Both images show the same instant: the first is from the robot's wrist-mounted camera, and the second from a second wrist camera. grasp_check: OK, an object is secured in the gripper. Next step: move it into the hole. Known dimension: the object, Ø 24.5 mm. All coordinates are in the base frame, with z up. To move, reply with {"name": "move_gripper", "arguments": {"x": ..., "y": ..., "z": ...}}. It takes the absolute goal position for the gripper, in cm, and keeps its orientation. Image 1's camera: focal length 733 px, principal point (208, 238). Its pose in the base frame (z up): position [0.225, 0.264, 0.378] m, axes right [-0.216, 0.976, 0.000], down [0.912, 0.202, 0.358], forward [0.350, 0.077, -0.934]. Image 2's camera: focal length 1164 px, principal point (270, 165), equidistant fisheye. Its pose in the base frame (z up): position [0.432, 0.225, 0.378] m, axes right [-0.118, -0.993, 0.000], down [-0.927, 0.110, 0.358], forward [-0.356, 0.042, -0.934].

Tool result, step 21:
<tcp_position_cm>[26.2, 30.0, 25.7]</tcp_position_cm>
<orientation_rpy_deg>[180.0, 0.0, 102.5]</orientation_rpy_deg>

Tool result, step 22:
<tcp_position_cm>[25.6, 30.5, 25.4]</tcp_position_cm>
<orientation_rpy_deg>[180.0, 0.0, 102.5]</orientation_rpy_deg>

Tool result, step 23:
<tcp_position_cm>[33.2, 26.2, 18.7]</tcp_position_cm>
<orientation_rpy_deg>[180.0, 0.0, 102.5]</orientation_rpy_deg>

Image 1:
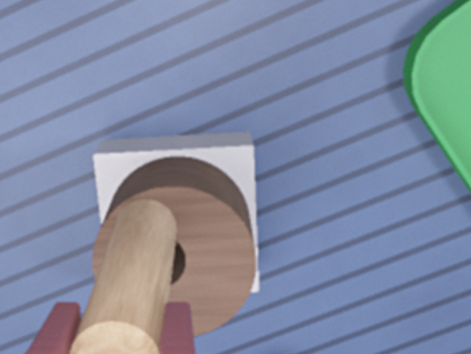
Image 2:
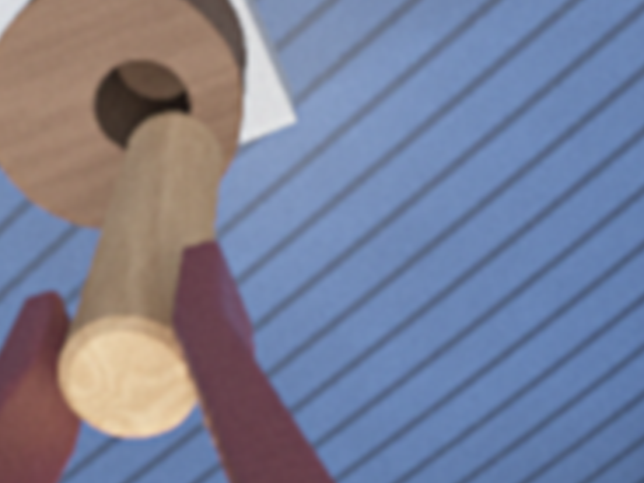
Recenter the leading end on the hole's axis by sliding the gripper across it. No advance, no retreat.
{"name": "move_gripper", "arguments": {"x": 34.6, "y": 26.8, "z": 18.7}}
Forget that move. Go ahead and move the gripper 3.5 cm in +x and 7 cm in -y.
{"name": "move_gripper", "arguments": {"x": 36.7, "y": 19.2, "z": 18.7}}
